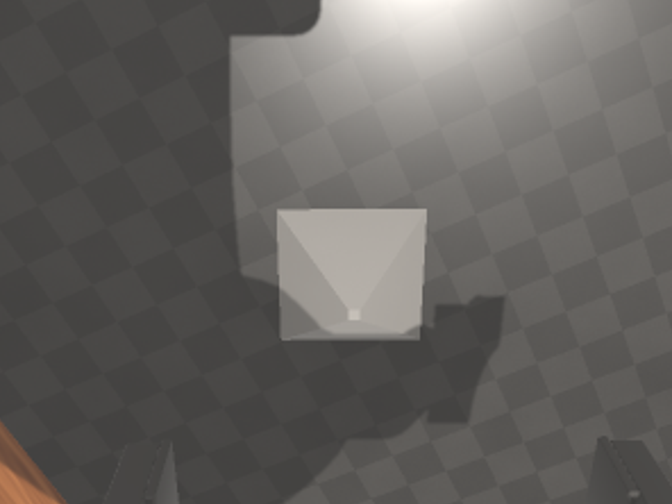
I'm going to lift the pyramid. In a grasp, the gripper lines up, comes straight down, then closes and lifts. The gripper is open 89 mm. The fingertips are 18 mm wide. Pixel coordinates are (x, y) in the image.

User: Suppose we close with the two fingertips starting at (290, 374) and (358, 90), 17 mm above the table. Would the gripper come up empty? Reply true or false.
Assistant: true
